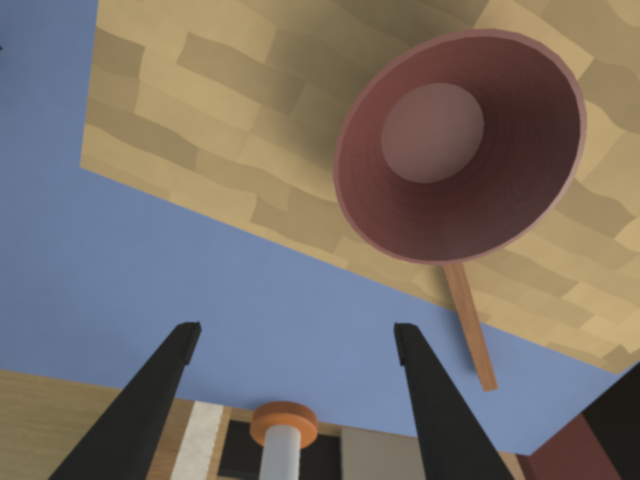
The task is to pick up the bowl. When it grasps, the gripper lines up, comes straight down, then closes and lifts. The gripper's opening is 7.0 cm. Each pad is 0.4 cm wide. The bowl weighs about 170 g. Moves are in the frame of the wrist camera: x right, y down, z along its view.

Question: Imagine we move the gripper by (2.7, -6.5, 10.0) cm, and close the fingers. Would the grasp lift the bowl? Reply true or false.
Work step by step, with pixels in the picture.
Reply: Open fingertips: (293, 187) and (404, 186)
Their height above the table: 7.1 cm
Way in: clear.
Between the pads: nothing. They close 0.6 cm short of it.
Answer: false

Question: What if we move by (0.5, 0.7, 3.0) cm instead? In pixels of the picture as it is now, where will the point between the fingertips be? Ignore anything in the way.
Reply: (313, 325)

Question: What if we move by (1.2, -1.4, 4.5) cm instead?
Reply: (327, 274)

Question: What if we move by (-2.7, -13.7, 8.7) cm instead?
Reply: (260, 62)

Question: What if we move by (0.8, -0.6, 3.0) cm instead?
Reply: (318, 297)
